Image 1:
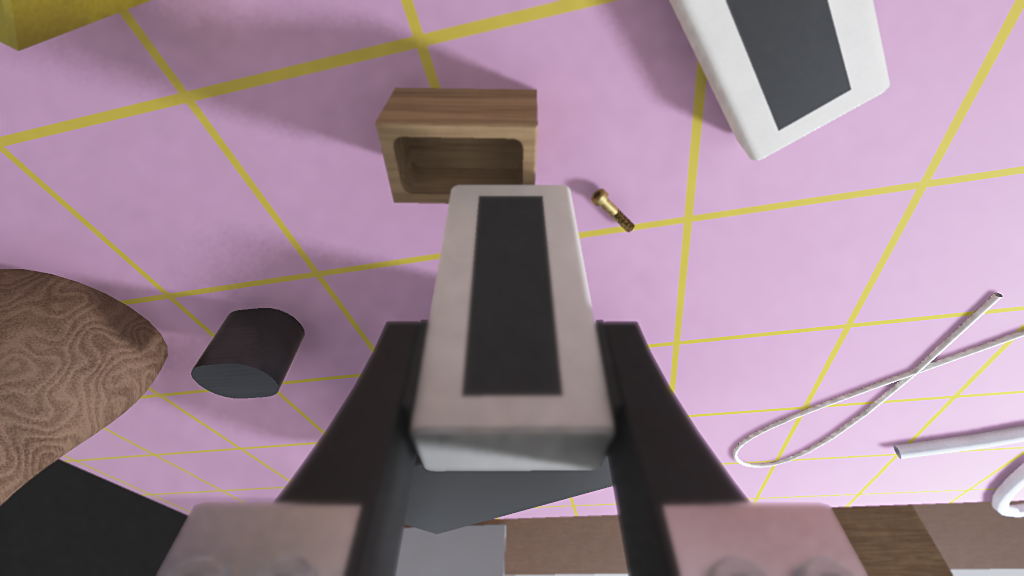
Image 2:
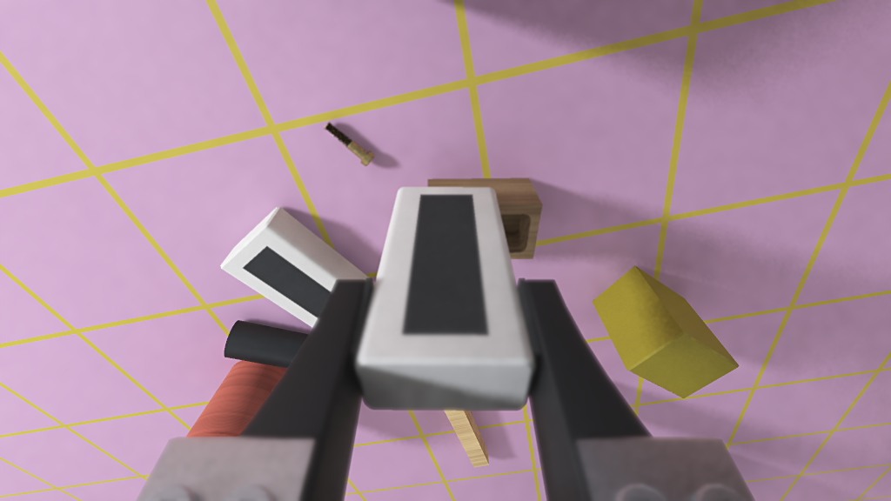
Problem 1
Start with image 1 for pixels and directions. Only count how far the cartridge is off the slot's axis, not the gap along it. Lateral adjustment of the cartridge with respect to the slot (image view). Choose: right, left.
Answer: Left
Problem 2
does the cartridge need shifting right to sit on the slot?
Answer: no
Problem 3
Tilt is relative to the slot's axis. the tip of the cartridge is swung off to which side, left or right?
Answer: left
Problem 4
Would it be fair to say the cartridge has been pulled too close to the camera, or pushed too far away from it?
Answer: pushed
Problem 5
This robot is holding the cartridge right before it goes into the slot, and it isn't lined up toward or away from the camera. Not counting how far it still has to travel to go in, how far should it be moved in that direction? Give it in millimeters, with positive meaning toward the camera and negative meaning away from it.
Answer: +8 mm
